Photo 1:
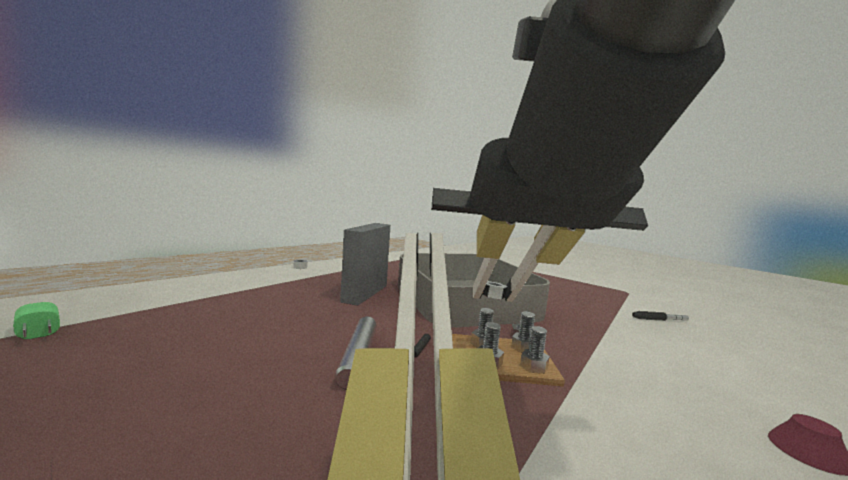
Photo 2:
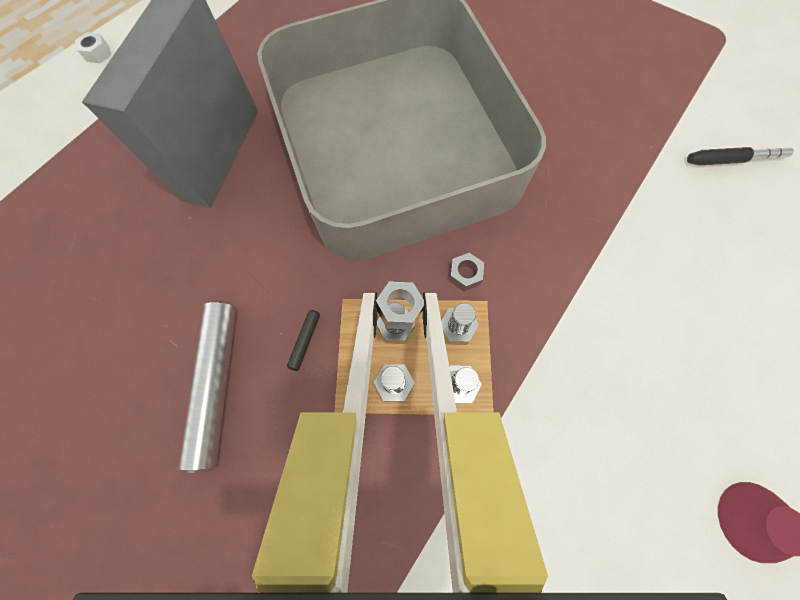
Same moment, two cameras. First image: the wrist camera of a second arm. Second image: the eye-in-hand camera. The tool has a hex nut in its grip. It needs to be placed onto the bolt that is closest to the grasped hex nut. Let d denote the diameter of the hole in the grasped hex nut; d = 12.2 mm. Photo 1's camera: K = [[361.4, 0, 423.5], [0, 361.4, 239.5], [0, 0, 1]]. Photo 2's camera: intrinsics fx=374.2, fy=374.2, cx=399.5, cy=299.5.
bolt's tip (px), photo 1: (487, 310)
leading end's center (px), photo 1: (492, 295)
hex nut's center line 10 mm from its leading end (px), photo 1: (494, 284)
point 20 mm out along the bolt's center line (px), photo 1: (489, 288)
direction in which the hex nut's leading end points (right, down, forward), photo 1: [-0.17, 0.98, 0.09]
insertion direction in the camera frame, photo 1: [-0.08, 0.98, 0.16]
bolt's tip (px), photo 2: (394, 312)
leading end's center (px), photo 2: (399, 309)
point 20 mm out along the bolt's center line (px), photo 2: (393, 300)
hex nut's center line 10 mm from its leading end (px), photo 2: (400, 301)
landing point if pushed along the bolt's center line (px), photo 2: (399, 317)
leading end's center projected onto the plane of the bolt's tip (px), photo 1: (490, 311)
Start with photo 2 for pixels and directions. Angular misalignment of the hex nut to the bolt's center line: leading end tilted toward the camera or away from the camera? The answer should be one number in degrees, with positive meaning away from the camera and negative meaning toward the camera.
-3
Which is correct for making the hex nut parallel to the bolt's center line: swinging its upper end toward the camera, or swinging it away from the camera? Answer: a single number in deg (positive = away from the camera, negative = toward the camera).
-3
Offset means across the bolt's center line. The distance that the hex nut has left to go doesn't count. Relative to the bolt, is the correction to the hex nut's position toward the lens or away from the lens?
Away from the lens
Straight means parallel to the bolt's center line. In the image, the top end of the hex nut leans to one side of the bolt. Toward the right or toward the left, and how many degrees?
Toward the right, 6°
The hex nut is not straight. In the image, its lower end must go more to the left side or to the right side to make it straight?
right
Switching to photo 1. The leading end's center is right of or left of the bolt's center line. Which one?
right
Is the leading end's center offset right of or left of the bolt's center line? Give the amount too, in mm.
3.1 mm right
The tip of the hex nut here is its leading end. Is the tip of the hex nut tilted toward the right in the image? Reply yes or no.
no
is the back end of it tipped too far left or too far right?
right
